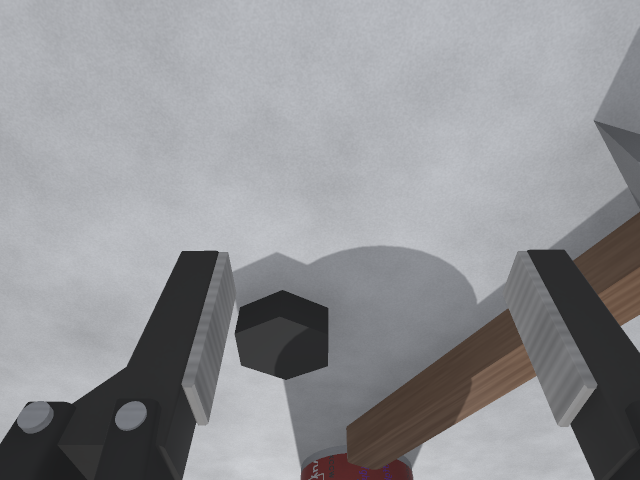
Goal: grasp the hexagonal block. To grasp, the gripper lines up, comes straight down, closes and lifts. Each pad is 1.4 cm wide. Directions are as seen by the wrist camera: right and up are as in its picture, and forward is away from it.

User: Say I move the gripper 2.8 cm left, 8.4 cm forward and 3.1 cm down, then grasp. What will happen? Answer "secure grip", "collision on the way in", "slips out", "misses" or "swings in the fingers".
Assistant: secure grip

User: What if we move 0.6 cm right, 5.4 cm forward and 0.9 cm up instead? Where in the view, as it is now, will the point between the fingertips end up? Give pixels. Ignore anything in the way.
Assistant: (370, 236)

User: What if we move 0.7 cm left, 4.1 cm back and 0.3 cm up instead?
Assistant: (357, 271)
